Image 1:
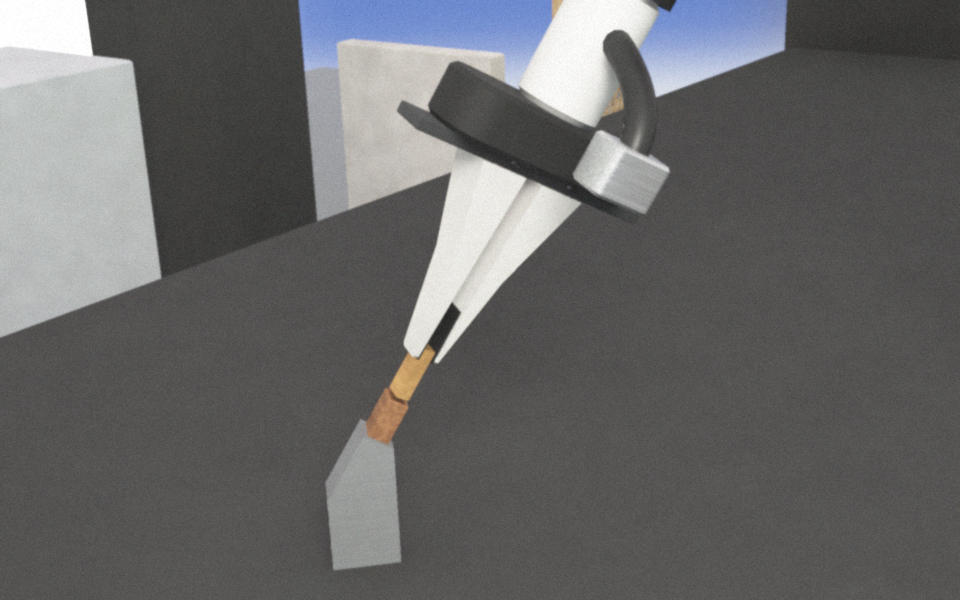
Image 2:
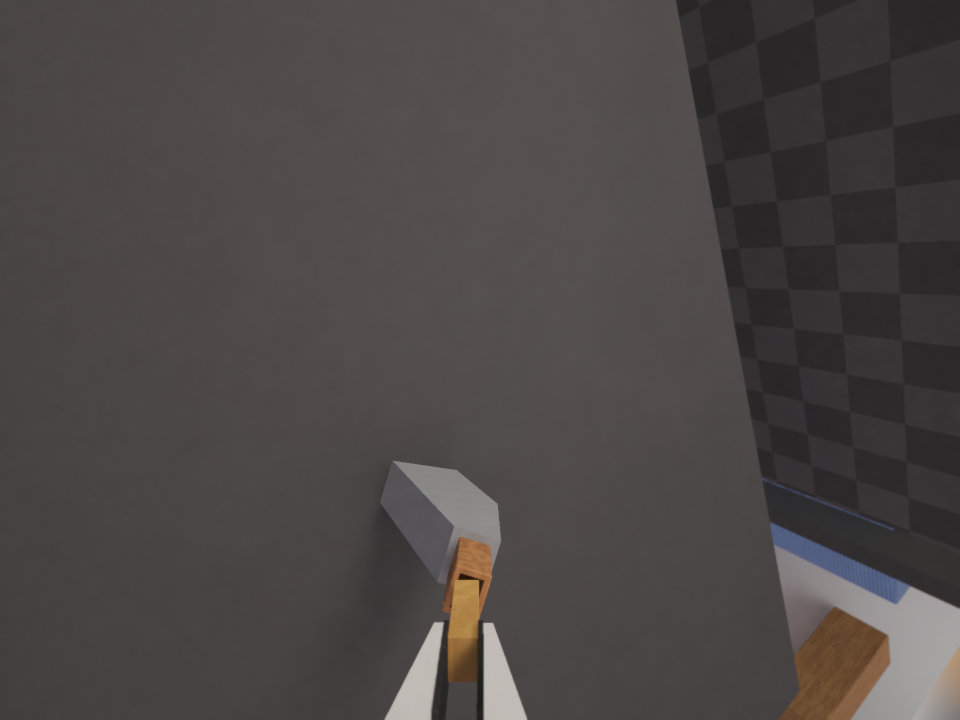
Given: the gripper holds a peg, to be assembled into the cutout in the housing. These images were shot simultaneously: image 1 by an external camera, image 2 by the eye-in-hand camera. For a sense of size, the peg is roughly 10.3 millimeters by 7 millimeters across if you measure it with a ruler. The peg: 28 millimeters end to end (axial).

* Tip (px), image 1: [398, 393]
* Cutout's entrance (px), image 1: [397, 397]
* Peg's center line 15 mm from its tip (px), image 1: [412, 368]
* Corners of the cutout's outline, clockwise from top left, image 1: [389, 390], [402, 395], [405, 404], [391, 399]
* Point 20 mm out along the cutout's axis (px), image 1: [415, 363]
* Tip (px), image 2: [467, 597]
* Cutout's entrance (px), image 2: [466, 594]
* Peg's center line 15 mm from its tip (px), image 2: [465, 627]
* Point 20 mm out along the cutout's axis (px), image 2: [464, 633]
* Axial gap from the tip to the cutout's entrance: 2.1 mm
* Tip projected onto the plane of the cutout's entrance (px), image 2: [467, 594]
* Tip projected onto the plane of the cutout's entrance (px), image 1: [396, 397]

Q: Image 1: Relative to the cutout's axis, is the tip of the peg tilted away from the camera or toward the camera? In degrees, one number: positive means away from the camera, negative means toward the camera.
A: 0

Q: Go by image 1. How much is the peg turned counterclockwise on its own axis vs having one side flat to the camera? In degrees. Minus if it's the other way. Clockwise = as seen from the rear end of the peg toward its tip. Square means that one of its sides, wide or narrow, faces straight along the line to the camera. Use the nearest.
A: 34

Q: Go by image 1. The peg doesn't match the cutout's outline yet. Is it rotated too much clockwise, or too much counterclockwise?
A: It's rotated too much counterclockwise.

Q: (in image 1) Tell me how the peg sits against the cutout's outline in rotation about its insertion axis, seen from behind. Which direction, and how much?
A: Counterclockwise, 17 degrees
